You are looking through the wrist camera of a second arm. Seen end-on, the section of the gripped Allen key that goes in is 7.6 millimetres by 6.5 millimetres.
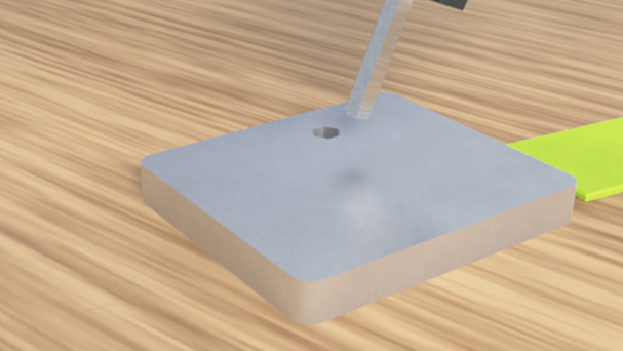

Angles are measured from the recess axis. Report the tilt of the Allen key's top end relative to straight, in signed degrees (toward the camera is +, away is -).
-14°
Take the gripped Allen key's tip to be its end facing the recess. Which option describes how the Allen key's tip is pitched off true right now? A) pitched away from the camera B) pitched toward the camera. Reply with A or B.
B
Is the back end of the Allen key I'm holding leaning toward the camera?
No.
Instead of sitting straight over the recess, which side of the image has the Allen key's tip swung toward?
Left
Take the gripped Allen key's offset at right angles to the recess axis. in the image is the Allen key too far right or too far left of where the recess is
too far right
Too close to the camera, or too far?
Too close.
